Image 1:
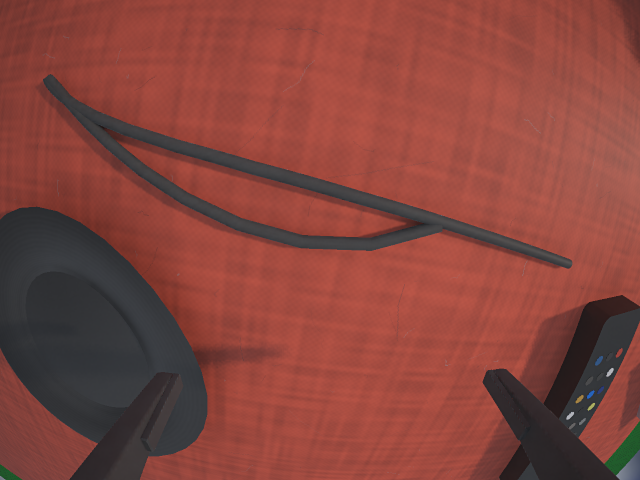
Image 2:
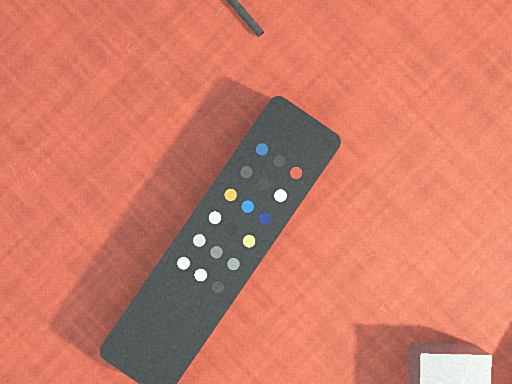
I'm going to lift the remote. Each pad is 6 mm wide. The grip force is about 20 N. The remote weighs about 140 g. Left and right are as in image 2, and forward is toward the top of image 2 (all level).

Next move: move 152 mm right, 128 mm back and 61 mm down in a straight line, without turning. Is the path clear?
No.
